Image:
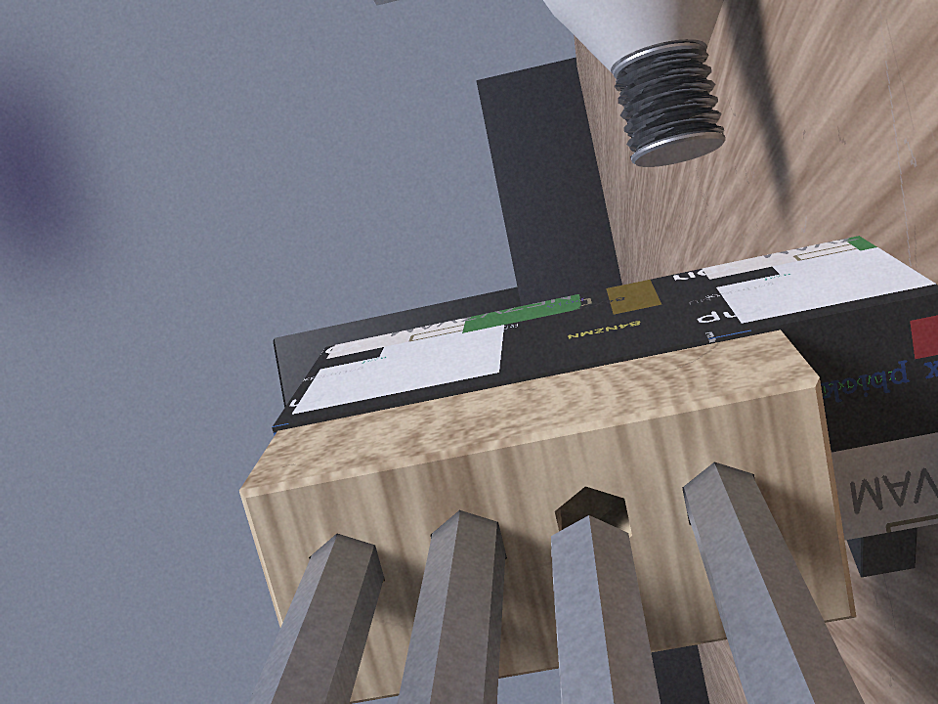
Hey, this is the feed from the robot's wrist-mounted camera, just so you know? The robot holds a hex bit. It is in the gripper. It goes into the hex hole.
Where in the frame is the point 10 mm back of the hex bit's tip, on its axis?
(598,619)

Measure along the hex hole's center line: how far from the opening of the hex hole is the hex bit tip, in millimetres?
12.8 mm

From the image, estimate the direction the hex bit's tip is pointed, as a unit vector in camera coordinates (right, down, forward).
[0.03, -0.39, 0.92]

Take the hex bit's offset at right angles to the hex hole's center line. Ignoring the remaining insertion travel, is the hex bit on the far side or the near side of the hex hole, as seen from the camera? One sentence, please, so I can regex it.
It is on the near side.

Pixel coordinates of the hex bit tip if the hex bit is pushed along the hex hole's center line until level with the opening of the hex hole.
(583,493)

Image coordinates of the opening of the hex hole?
(593,523)

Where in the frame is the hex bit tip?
(589,550)

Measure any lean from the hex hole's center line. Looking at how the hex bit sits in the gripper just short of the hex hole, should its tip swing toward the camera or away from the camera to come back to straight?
Its tip should swing 7° away from the camera.

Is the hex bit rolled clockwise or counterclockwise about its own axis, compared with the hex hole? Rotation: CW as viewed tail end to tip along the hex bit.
clockwise

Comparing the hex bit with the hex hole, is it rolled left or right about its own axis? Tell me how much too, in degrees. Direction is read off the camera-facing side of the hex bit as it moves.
9 deg right

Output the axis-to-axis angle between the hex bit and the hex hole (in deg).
7

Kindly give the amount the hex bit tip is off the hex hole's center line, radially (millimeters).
3.4
